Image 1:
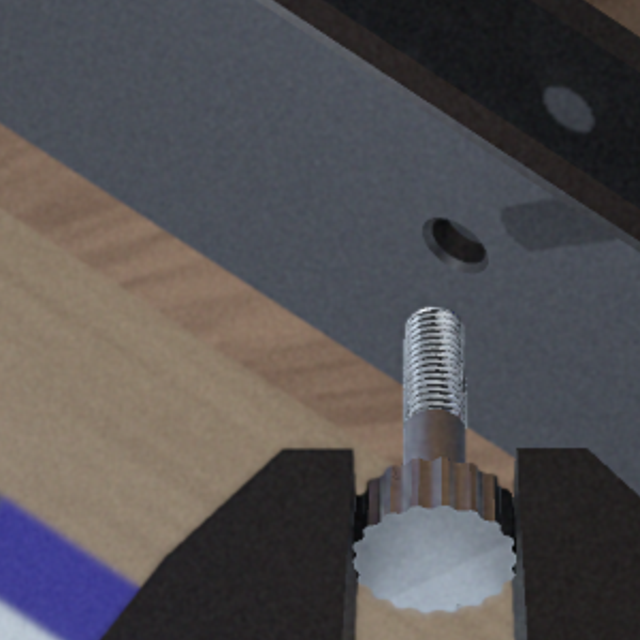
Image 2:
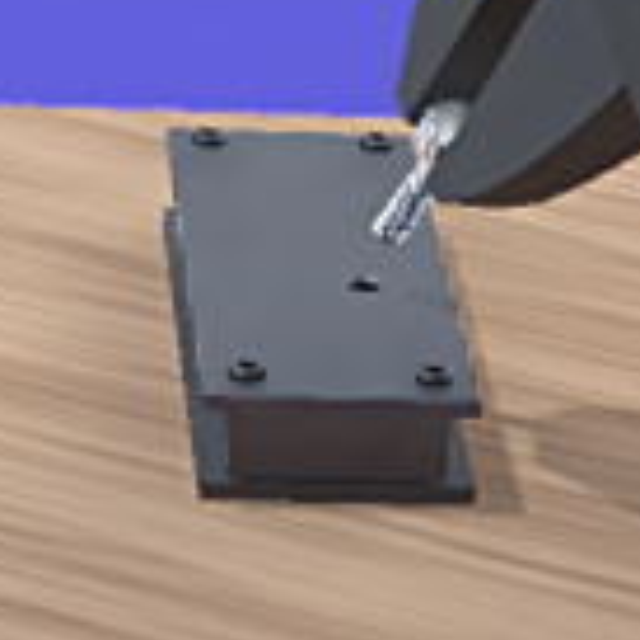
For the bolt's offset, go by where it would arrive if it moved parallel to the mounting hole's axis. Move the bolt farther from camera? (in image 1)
Yes
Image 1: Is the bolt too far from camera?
No
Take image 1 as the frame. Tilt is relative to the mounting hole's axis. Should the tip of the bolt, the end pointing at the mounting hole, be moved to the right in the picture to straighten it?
Yes
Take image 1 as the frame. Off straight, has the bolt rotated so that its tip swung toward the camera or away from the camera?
Away from the camera
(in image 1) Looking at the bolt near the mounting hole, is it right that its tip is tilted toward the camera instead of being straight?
No
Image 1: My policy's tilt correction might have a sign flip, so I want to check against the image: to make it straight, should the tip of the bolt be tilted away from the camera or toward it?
The tip should be tilted toward the camera.
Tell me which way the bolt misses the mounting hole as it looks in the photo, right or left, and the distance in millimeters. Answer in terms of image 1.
Right, 2.0 millimeters
